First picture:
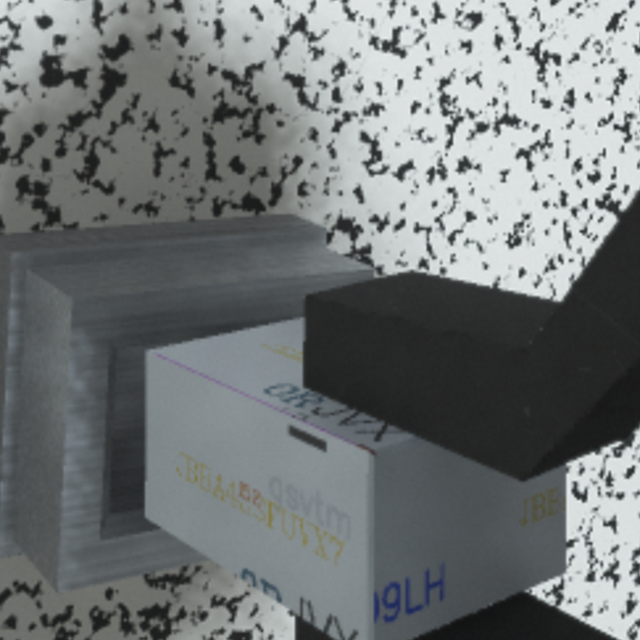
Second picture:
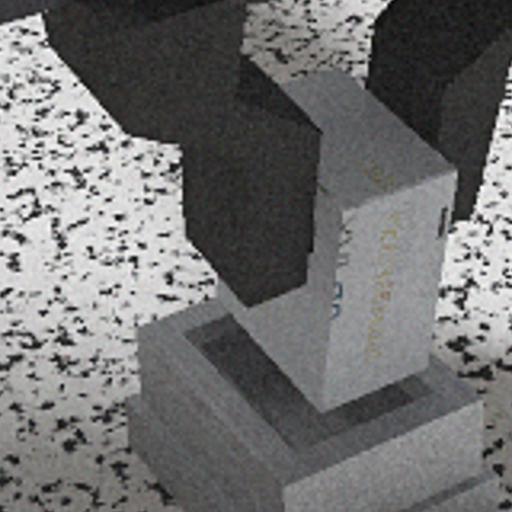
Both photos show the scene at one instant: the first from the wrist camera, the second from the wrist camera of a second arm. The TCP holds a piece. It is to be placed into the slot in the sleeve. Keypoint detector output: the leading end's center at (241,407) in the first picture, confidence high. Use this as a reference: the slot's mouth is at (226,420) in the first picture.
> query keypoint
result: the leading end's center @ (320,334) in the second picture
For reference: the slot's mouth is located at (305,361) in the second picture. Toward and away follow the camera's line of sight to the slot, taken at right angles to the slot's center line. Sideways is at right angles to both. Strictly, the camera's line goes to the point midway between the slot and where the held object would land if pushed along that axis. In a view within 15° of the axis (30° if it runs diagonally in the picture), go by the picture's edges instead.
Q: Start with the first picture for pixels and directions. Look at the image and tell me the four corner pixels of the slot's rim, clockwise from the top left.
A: (124,353), (328,328), (320,482), (115,521)
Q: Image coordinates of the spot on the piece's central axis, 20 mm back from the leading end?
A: (354,461)
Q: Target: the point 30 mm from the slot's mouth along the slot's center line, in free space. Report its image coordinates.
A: (372,522)
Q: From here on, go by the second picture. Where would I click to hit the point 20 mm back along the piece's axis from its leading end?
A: (331,230)
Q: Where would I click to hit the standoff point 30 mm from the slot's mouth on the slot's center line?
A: (301,193)
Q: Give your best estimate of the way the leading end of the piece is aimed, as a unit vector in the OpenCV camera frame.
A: [-0.11, 0.81, 0.58]
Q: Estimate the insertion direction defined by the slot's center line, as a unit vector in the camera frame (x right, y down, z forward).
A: [-0.01, 0.86, 0.51]
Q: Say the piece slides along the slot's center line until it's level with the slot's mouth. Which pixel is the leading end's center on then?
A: (320,354)
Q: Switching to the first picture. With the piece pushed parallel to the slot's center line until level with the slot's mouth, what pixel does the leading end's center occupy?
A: (225,397)
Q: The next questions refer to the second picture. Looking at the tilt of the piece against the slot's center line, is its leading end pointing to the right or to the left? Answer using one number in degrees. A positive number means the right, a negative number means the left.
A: -5
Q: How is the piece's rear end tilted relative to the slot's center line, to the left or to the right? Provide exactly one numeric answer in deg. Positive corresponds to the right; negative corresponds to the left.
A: 5
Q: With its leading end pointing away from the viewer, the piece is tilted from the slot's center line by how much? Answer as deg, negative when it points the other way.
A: 5
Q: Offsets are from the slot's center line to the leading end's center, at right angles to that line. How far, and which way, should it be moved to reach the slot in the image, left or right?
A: 2.3 mm left
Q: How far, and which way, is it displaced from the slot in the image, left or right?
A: 2.3 mm right
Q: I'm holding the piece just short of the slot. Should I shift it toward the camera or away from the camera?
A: I should shift it toward the camera.
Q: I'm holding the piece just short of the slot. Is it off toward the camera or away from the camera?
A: It's off away from the camera.
